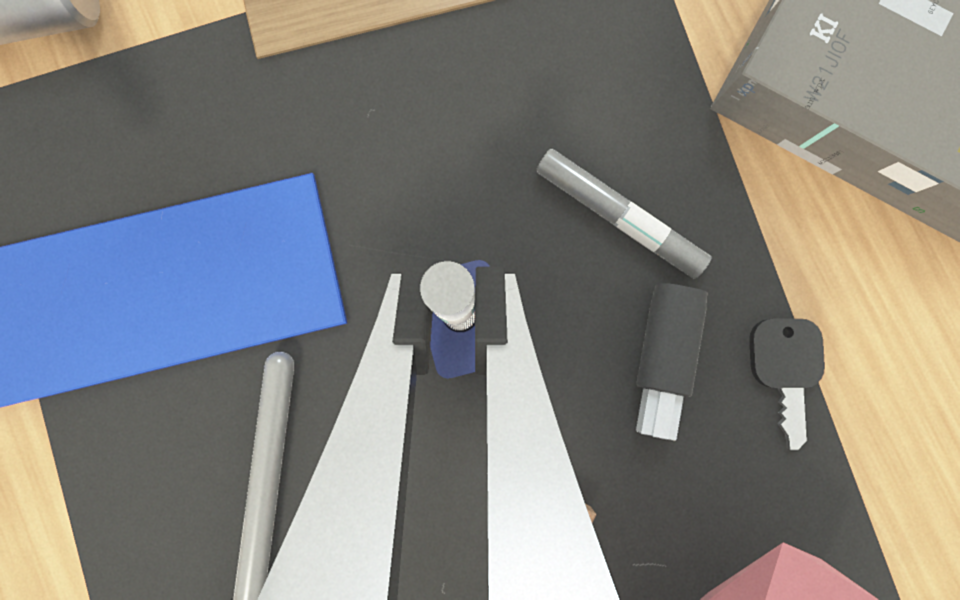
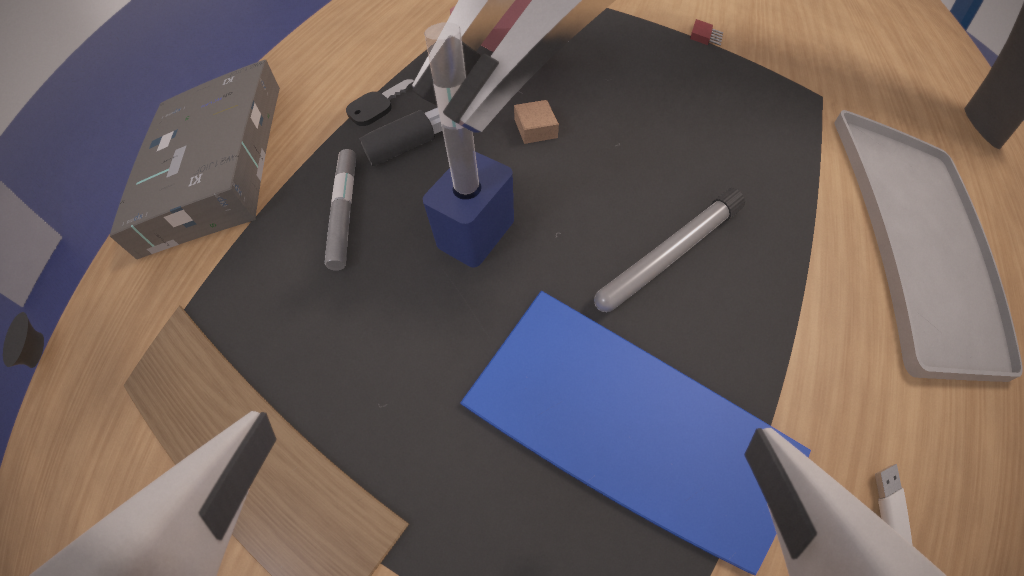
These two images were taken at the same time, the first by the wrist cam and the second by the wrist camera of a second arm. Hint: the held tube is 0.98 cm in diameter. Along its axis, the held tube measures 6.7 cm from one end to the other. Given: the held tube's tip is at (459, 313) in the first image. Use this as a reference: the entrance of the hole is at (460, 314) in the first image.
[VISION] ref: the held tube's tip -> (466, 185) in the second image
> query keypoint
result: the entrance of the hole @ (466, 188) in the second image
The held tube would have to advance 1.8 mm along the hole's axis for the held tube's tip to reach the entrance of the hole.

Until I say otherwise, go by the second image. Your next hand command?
It's lined up and straight, so guide it straight in.
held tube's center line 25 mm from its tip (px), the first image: (456, 306)
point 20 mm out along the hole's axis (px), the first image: (457, 308)
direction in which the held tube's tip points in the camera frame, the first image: [0.00, 0.09, 1.00]
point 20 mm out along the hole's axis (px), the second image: (461, 152)
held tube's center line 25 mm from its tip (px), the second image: (458, 138)
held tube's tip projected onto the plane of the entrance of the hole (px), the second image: (467, 188)
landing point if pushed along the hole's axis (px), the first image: (460, 314)
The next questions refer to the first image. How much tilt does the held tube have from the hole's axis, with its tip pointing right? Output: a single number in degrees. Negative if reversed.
0
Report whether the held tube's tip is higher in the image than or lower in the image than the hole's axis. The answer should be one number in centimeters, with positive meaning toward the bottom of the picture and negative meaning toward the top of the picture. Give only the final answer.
0.0
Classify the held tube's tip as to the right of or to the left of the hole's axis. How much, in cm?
0.0 cm
